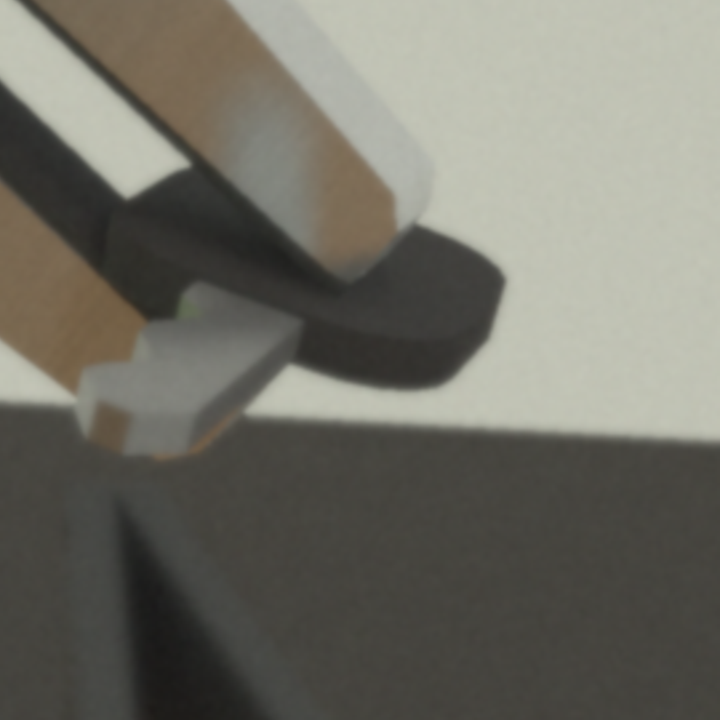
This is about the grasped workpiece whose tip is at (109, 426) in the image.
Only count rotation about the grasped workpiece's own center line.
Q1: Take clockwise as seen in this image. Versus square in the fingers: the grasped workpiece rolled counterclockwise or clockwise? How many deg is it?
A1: 24 degrees counterclockwise

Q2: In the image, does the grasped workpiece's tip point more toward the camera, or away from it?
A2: Toward

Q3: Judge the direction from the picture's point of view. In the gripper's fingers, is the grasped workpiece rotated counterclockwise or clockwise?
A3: Counterclockwise
